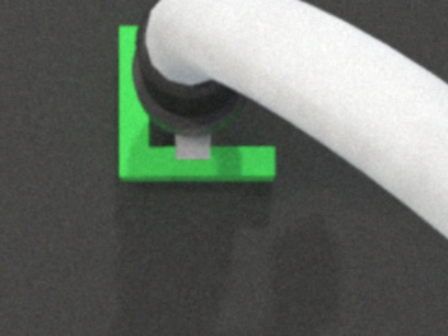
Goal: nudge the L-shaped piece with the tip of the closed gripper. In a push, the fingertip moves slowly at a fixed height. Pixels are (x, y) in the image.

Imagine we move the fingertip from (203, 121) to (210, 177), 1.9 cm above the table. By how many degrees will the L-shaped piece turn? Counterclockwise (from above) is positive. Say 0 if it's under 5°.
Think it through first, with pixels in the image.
In the image, it goes mostly down.
The center of mass is at (170, 132).
The push's line passes right of the center of mass.
Pushing down, right of the center of mass, turns it clockwise.
Answer: -12
